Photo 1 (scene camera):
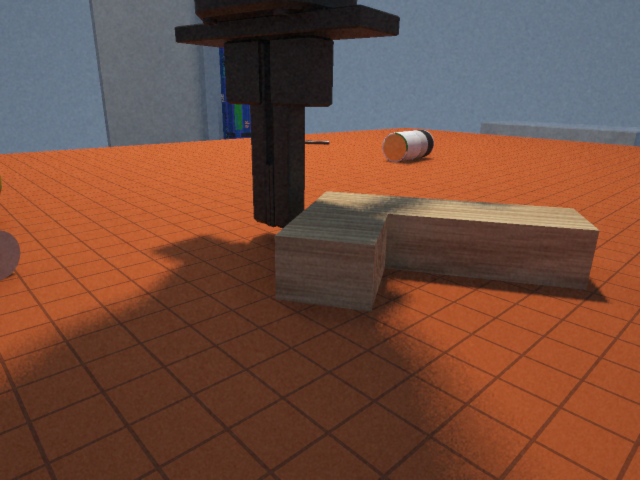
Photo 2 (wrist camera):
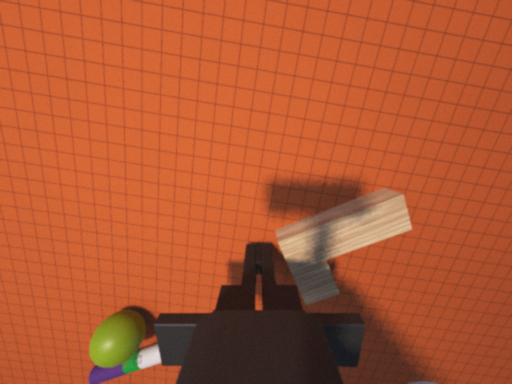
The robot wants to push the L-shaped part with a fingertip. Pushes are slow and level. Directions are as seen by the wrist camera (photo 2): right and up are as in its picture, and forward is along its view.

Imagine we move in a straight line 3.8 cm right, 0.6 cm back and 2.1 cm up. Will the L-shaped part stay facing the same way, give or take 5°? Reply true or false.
false

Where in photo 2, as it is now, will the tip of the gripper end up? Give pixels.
(305, 224)

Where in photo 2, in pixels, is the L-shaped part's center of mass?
(330, 242)

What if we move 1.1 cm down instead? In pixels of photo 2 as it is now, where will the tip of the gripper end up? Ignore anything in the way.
(258, 261)
